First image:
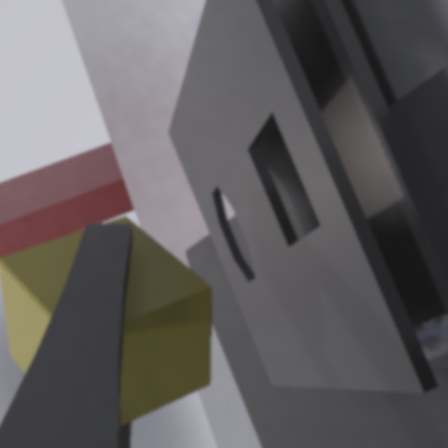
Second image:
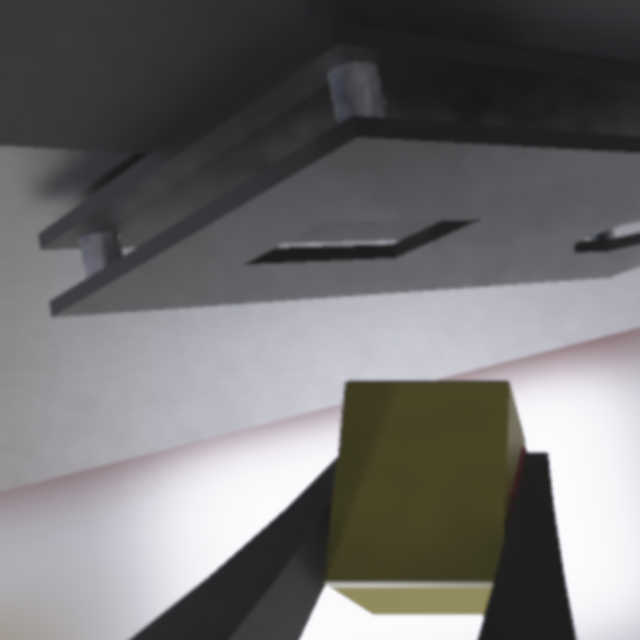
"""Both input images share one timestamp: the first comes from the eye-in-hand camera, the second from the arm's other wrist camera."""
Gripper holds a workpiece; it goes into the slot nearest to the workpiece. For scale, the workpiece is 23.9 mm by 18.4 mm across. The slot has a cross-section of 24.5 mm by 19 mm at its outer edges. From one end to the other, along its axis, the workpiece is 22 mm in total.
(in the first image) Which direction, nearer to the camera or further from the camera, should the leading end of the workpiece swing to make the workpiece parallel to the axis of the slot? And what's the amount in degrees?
Nearer, 20 degrees

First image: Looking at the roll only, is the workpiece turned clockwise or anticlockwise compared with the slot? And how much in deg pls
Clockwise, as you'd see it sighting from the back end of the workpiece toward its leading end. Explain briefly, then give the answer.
Across its leading end, its midline runs from (168, 248) to (169, 343)
Matched to the slot, that would run from (146, 244) to (191, 351)
So it's rolled about 44° clockwise
=> Clockwise, 44 degrees
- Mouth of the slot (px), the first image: (281, 184)
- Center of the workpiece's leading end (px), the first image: (169, 297)
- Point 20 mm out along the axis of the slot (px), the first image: (168, 227)
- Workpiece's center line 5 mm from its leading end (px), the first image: (141, 308)
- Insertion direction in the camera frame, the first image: [0.91, -0.36, 0.19]
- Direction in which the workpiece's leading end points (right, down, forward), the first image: [0.81, -0.29, 0.51]
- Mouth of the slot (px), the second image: (364, 241)
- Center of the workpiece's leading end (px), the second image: (442, 410)
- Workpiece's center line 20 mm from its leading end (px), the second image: (431, 580)
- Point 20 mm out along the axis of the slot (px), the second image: (394, 391)
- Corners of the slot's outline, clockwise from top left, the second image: (242, 265), (325, 221), (480, 219), (395, 258)
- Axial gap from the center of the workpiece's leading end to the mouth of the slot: 24.3 mm
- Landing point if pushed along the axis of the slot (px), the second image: (402, 217)
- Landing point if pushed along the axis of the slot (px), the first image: (308, 241)

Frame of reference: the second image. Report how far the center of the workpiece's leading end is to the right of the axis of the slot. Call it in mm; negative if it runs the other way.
5.3

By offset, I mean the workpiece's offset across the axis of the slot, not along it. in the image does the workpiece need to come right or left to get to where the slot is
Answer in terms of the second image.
left
